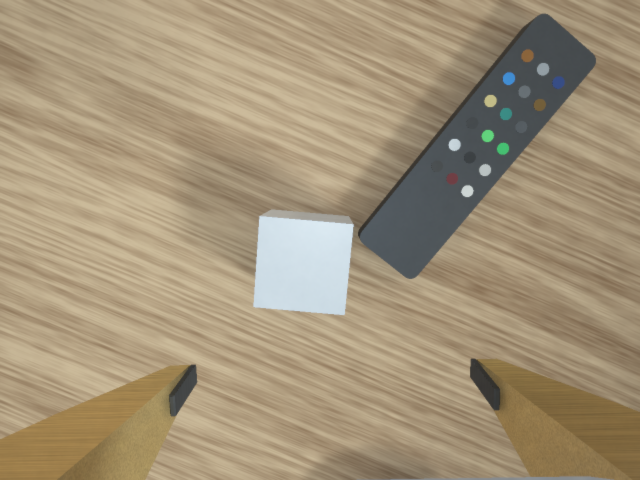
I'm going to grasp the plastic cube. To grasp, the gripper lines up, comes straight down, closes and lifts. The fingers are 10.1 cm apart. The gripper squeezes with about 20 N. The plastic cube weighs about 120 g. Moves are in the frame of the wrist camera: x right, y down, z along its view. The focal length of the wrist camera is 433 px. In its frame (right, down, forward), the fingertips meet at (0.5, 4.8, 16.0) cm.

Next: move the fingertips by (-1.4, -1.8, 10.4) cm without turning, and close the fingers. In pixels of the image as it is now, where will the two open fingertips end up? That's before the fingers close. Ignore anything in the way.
(221, 291) and (387, 287)

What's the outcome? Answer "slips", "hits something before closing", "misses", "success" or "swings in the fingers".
success

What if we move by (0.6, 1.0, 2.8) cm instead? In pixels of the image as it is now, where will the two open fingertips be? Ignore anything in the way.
(229, 376) and (462, 371)
